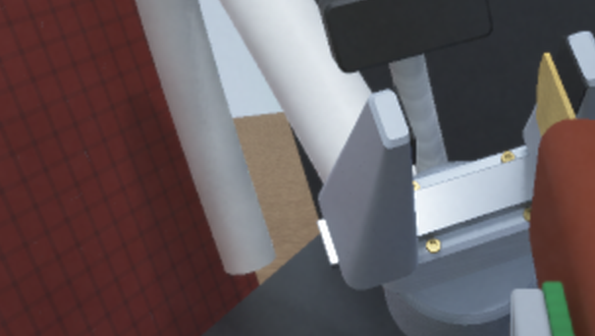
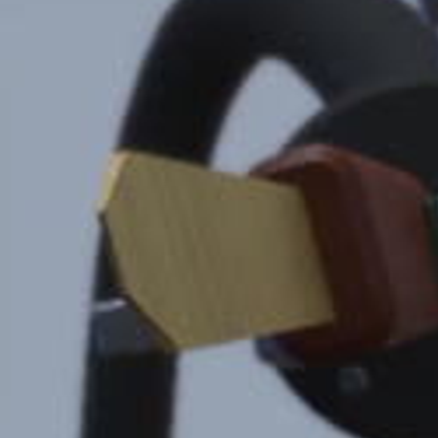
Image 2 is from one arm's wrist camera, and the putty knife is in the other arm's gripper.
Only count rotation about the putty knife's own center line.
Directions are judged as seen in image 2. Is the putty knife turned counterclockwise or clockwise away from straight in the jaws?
Counterclockwise
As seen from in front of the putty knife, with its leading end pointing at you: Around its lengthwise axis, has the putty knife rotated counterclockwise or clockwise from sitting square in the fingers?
Counterclockwise
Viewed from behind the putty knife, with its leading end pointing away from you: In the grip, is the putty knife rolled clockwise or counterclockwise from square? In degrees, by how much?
Clockwise, 4.2°
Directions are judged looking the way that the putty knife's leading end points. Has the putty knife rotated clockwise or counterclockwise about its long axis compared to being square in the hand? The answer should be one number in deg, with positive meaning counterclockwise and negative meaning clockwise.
-4.2
